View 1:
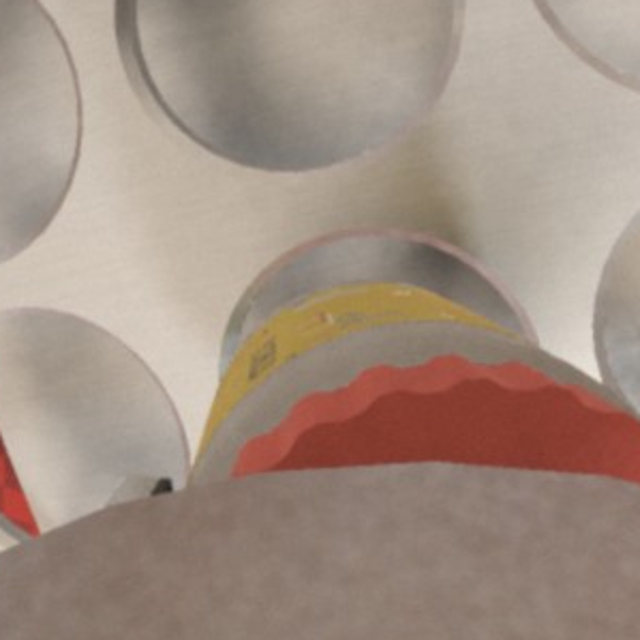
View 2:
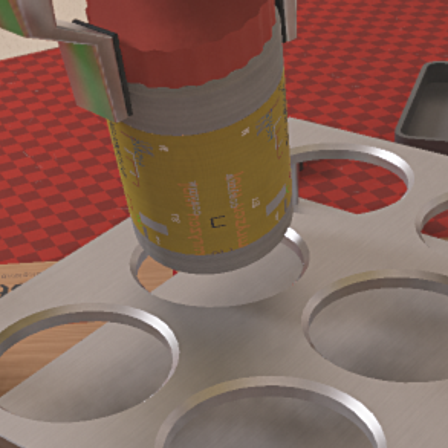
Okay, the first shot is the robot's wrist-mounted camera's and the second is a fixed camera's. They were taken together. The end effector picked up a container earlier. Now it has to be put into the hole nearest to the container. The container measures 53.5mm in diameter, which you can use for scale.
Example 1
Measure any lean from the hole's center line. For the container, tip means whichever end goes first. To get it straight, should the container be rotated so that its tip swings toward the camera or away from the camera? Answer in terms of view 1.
Toward the camera
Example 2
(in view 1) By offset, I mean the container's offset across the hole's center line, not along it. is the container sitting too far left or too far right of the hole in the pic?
too far right
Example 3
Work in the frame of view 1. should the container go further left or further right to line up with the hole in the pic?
further left
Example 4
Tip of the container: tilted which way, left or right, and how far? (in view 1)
9.7° to the left
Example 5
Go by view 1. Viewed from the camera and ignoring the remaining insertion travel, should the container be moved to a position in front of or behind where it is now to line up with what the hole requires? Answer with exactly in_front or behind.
in_front
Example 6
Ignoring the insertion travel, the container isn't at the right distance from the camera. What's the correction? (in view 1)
Bring it closer to the camera.
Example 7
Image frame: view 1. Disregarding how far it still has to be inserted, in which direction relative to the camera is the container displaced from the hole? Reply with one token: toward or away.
away
